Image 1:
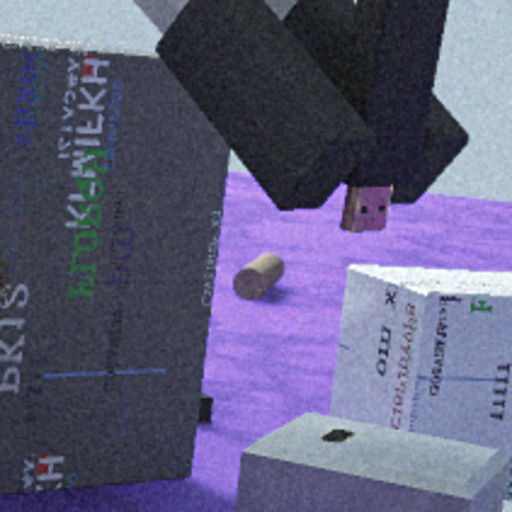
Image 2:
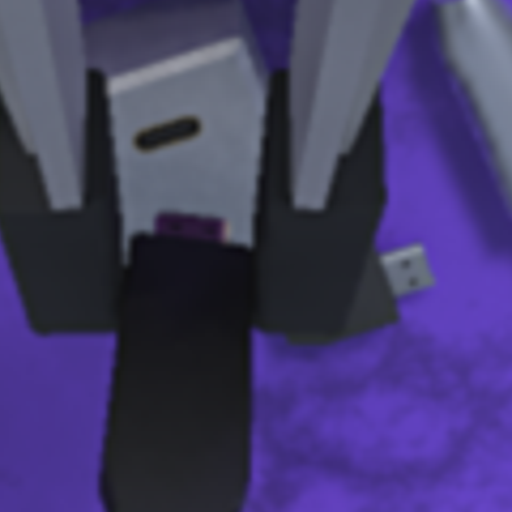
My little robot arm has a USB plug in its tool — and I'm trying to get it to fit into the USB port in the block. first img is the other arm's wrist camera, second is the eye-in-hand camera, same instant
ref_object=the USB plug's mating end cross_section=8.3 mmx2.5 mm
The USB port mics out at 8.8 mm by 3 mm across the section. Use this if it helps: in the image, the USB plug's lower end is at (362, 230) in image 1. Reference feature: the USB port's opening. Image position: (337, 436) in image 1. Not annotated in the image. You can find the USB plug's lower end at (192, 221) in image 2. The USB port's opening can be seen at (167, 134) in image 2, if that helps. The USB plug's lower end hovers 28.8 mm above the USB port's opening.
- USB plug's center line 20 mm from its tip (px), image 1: (387, 89)
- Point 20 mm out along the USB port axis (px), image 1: (355, 295)
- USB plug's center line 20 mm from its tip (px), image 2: (184, 330)
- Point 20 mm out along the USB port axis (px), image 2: (169, 202)
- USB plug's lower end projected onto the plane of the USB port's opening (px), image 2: (186, 120)
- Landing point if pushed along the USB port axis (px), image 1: (336, 431)

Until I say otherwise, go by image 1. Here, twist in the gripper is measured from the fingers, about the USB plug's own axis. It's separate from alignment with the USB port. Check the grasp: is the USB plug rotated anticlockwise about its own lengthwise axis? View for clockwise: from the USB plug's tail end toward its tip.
No

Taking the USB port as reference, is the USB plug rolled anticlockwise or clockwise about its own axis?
Clockwise

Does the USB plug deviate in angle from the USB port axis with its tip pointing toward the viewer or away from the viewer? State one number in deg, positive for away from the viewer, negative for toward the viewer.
6

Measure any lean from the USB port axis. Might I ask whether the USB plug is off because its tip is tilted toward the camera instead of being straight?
No

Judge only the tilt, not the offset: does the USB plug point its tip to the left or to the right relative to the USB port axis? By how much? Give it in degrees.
3° left

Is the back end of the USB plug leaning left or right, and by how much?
Right, 3°

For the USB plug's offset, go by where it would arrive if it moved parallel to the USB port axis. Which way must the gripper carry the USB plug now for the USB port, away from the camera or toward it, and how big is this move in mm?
Toward the camera, 3 mm.

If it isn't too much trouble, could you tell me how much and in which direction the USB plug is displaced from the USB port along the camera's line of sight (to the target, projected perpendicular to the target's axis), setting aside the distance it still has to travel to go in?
3 mm away from the camera

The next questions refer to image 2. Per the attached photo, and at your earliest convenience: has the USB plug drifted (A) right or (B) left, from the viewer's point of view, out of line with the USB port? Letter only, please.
A

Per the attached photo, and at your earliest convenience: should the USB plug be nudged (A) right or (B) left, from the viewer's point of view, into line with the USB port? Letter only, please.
B
